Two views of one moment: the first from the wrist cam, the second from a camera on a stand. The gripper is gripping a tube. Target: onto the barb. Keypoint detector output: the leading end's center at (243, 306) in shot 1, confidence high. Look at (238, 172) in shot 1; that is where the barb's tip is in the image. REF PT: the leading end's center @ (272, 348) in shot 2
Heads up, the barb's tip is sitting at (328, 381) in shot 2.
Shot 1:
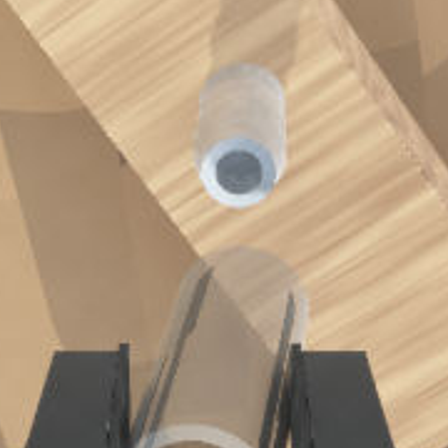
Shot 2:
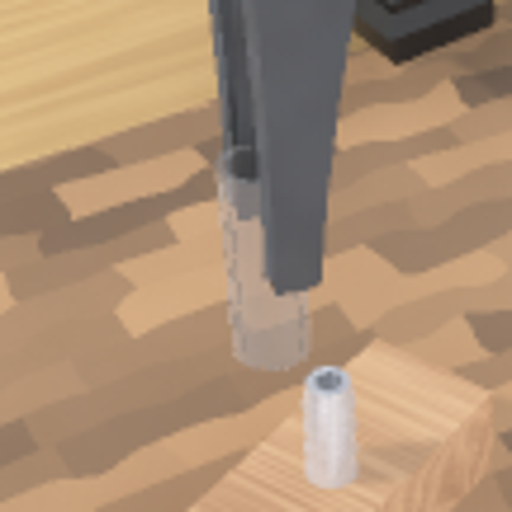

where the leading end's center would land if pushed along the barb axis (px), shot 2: (275, 396)
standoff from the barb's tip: 1.0 cm
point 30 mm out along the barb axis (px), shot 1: (230, 315)
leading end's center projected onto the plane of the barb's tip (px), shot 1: (245, 261)
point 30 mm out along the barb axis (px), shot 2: (322, 226)
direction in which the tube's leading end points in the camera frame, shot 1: [0.12, -0.43, 0.89]
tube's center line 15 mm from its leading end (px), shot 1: (223, 385)
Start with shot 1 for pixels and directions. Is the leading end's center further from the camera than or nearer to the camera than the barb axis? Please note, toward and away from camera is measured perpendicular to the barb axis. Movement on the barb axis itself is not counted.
further
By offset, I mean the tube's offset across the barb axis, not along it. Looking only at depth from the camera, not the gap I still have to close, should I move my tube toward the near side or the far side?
Toward the near side.
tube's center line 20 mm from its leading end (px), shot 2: (263, 235)
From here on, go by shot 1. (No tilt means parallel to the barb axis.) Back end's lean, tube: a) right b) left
b
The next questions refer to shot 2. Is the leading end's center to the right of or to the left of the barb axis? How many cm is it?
0.8 cm left
